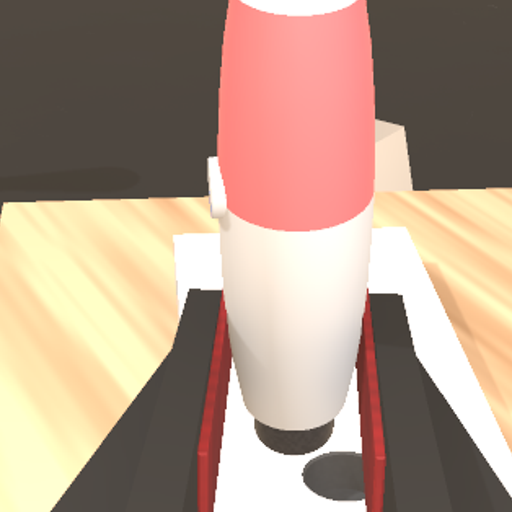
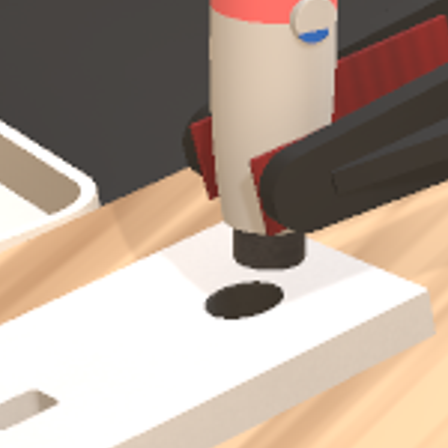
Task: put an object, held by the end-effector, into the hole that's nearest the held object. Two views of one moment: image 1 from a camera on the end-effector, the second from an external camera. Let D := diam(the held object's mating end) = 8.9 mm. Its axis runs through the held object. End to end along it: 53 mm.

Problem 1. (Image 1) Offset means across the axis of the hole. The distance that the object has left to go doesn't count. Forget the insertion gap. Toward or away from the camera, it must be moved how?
Away from the camera
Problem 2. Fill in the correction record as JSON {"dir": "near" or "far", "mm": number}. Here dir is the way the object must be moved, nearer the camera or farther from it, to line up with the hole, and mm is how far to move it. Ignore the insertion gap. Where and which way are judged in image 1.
{"dir": "far", "mm": 1.7}
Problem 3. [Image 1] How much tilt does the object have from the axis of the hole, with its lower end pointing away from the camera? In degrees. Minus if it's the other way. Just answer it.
11
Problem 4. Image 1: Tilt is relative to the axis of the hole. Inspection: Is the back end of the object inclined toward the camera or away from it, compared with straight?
The back end is inclined 11° toward the camera.
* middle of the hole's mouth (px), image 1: (344, 475)
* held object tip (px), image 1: (294, 428)
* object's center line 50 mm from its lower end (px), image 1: (297, 19)
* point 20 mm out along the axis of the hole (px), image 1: (351, 324)
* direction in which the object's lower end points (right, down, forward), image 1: [-0.02, 0.78, 0.63]
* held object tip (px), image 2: (269, 258)
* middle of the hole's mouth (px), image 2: (244, 300)
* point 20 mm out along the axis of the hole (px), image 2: (217, 156)
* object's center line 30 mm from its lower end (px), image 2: (273, 25)
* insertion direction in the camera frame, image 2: [0.09, 0.90, 0.43]
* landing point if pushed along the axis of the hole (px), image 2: (278, 311)
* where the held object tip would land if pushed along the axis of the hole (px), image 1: (292, 482)
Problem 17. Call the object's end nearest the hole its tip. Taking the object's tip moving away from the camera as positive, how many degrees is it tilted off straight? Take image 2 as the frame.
-4°
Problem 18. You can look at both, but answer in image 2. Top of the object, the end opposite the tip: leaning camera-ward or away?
Away
